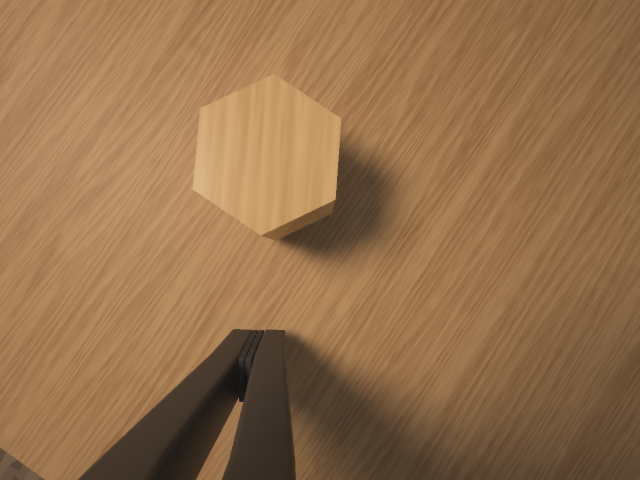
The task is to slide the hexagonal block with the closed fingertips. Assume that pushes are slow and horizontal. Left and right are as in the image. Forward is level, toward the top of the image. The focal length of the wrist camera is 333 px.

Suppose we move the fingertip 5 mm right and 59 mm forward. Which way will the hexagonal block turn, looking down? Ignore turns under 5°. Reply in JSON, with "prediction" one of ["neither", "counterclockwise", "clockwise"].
{"prediction": "neither"}

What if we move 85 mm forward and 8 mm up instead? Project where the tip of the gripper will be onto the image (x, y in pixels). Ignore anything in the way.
(257, 141)
